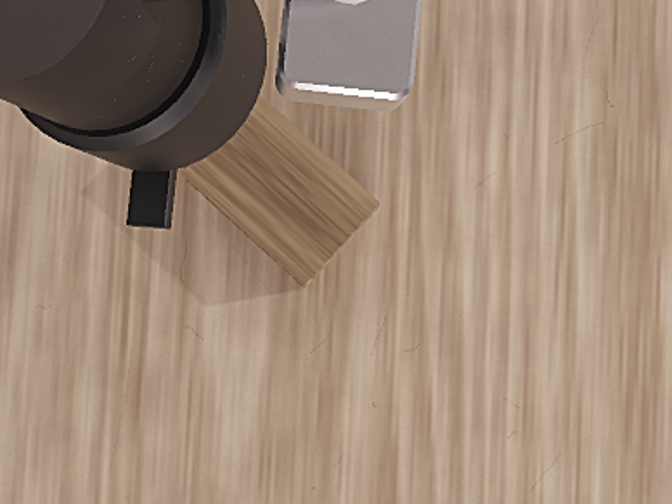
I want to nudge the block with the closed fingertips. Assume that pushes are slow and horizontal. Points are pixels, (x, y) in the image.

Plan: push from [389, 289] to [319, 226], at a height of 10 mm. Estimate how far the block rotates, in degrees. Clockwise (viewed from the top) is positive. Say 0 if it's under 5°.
0
